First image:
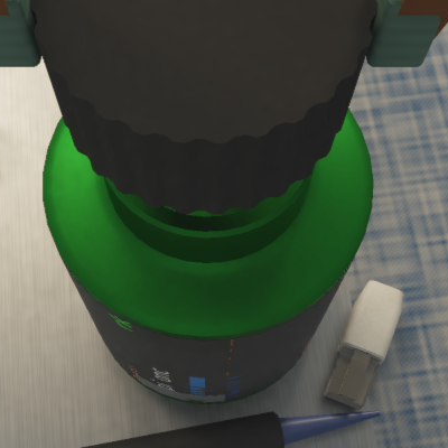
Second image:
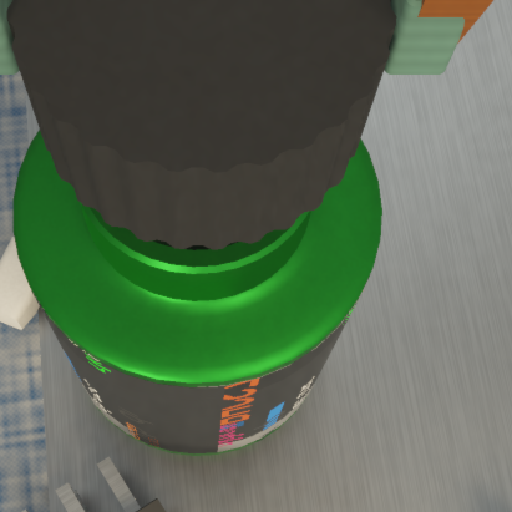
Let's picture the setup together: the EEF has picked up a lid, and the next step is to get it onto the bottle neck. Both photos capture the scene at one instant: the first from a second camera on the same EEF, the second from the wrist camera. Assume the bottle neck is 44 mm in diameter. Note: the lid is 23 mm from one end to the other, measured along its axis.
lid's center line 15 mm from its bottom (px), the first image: (203, 24)
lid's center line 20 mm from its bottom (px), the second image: (201, 13)
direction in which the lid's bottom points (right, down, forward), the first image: [0.00, 0.29, 0.96]
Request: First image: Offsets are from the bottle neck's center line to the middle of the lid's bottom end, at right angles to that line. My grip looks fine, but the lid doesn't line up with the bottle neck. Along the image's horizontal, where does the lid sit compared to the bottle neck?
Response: To the left of it.
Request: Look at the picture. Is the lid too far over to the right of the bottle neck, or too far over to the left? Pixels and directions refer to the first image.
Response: left
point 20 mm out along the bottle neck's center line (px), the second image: (196, 86)
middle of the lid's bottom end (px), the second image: (201, 101)
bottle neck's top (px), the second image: (197, 155)
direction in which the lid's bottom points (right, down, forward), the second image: [0.00, 0.29, 0.96]
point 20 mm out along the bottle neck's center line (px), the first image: (208, 69)
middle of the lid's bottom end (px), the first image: (203, 82)
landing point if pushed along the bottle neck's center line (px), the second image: (201, 155)
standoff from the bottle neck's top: 16 mm
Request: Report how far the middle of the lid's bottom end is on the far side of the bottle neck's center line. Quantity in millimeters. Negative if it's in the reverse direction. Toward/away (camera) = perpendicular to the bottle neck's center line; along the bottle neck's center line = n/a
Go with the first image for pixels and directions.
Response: 0
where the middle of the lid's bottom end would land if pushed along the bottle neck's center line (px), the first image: (204, 132)
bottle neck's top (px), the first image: (207, 132)
